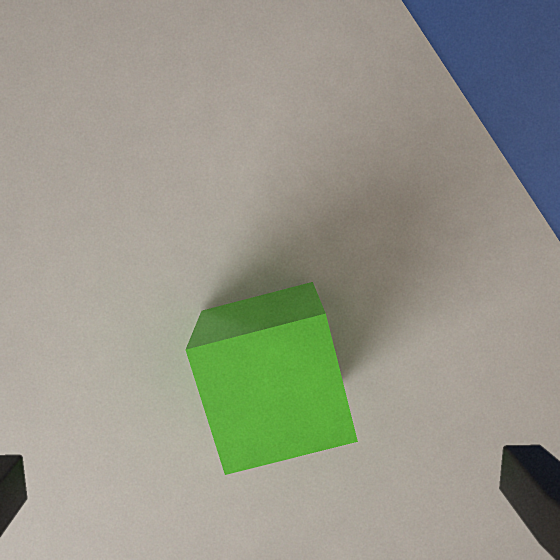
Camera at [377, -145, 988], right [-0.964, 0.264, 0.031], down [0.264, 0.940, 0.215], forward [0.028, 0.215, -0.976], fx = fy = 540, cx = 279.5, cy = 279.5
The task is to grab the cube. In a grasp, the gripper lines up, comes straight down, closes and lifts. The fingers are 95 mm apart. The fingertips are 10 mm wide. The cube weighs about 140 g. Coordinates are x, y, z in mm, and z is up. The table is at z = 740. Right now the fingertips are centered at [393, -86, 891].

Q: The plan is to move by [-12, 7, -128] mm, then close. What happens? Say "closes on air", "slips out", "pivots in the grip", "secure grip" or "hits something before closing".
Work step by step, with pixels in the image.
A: Open fingertips: [186, 315] and [405, 312]
Their height above the table: 23 mm
Way in: clear.
The fingers overlap it by 31 mm from their tips.
Width at the pads: 54 mm
Once gripped, the pads press on it head-on.
Weight: about 140 g
Center of mass: [272, 370], 25 mm horizontally from the middle of where it's gripped
The pads can hold that.
Answer: secure grip

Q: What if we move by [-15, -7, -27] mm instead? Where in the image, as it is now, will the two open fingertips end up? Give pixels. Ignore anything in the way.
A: [119, 373] and [506, 367]

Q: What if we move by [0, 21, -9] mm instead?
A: [76, 537] and [500, 527]

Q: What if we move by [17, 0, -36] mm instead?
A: [21, 416] and [380, 410]

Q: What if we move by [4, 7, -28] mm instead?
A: [69, 442] and [445, 435]
